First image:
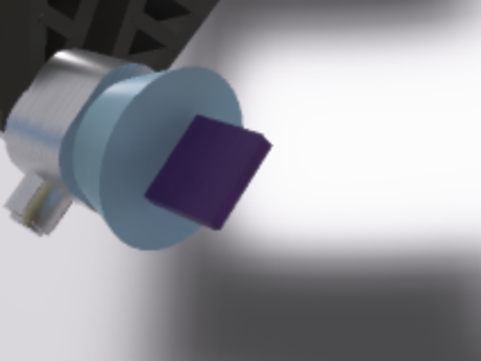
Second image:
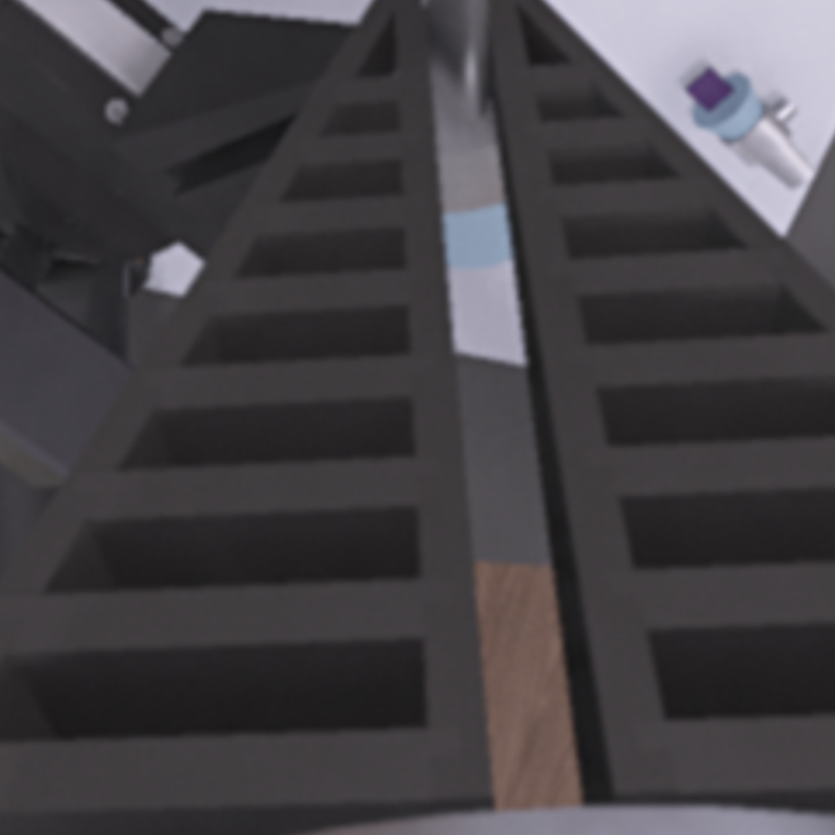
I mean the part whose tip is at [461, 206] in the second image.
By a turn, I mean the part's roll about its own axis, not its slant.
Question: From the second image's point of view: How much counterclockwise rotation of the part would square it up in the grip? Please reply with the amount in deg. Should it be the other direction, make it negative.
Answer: -11

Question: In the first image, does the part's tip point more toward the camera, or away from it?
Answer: Toward
